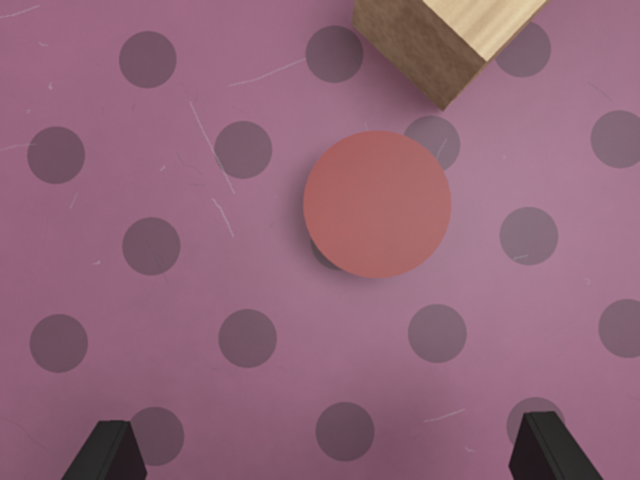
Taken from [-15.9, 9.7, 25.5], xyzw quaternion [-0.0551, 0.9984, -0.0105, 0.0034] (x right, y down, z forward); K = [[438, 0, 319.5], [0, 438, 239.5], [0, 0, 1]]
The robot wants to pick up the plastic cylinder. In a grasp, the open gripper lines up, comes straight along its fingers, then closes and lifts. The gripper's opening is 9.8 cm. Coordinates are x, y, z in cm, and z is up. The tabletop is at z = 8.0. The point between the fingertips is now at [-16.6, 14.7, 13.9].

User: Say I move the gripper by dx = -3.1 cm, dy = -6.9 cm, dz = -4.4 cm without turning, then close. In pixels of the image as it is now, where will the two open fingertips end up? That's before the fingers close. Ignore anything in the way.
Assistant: [296, 212] and [565, 206]

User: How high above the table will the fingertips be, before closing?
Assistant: 1.5 cm

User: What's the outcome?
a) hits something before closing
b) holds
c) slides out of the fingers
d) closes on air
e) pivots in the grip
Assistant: b
